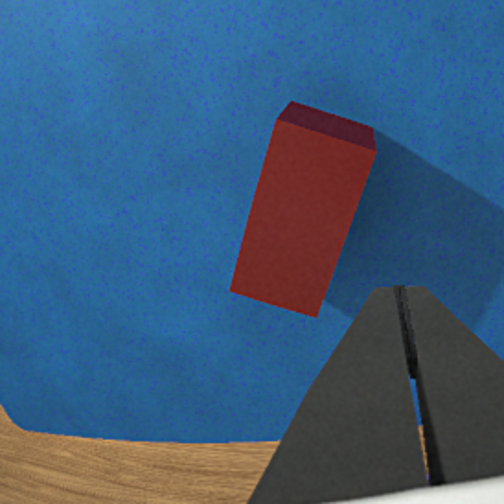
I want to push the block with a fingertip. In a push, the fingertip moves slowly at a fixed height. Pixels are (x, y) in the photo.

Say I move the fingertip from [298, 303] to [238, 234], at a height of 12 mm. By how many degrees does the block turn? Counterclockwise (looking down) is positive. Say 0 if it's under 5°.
-20
